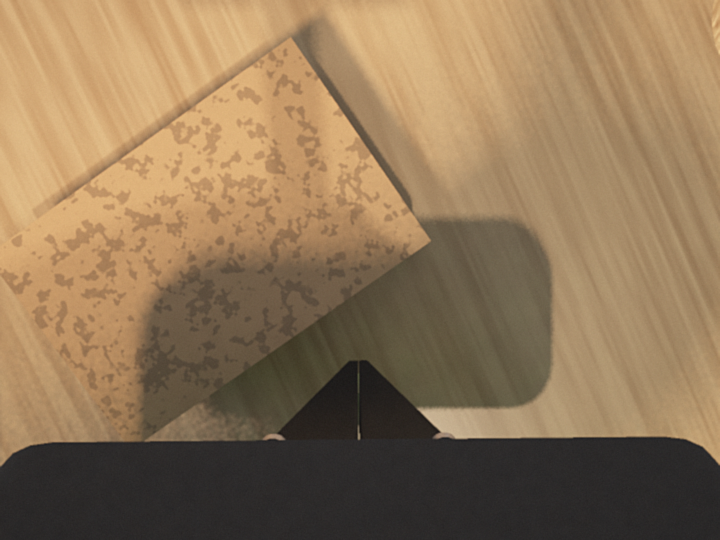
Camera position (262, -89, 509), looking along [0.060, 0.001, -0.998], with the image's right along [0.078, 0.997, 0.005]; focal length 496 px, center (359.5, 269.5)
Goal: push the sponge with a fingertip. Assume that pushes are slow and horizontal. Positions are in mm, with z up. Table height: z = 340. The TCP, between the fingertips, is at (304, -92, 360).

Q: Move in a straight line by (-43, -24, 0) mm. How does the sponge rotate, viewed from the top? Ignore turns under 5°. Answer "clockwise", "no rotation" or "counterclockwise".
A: counterclockwise
